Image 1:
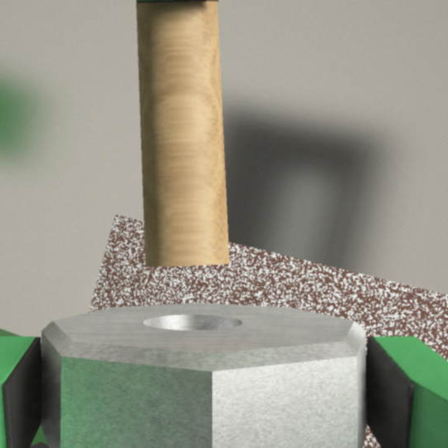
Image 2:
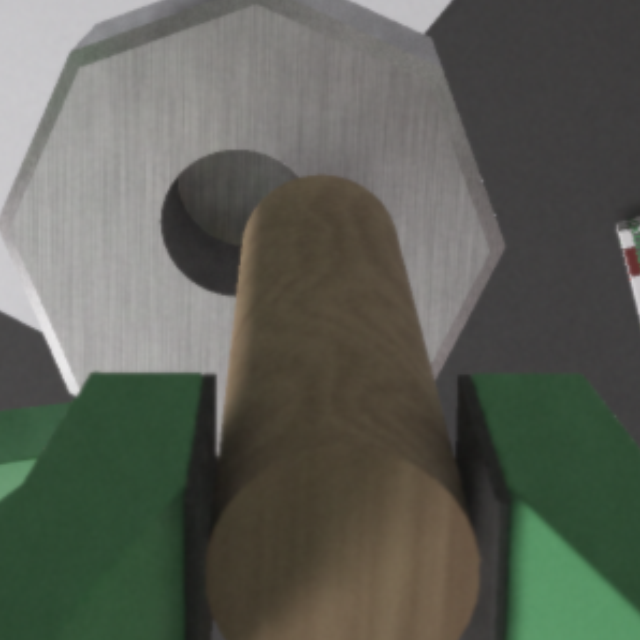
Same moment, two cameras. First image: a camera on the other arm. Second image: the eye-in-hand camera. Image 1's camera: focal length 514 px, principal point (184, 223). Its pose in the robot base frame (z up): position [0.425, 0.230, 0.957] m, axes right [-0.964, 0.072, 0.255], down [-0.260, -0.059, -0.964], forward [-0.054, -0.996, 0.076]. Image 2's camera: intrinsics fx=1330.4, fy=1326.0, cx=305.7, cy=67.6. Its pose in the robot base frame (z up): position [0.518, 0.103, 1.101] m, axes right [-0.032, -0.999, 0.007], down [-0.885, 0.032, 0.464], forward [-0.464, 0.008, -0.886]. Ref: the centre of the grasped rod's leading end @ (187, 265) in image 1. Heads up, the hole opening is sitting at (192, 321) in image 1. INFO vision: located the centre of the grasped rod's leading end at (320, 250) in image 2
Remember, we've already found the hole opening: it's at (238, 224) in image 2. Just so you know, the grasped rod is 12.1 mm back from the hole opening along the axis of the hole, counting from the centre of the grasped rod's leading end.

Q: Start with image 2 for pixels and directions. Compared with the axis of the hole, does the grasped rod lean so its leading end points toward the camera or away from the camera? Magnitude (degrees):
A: away, 2.5 degrees

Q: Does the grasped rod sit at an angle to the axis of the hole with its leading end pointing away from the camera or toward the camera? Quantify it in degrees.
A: away, 2.5 degrees

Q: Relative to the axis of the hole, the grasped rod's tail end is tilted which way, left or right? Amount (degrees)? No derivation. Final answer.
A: right, 1.6 degrees

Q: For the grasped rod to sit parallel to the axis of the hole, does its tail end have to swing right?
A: no

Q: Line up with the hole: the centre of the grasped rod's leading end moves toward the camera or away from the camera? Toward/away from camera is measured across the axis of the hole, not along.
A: away

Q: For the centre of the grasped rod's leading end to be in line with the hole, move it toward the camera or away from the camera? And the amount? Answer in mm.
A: away, 2.2 mm

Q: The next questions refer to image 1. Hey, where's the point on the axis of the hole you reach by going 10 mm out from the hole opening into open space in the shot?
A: (192, 276)

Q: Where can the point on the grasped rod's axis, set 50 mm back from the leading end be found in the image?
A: (179, 67)

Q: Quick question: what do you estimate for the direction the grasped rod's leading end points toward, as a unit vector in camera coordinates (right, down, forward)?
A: [0.04, 1.00, -0.07]

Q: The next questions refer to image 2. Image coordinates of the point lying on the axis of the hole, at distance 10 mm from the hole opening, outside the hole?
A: (232, 249)

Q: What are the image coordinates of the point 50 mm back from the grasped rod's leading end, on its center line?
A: (331, 416)

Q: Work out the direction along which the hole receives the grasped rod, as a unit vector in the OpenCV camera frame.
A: [0.02, -0.22, 0.97]

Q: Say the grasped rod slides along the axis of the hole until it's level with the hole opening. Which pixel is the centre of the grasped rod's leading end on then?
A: (321, 220)

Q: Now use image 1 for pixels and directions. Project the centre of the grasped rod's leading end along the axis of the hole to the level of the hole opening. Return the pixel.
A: (187, 314)
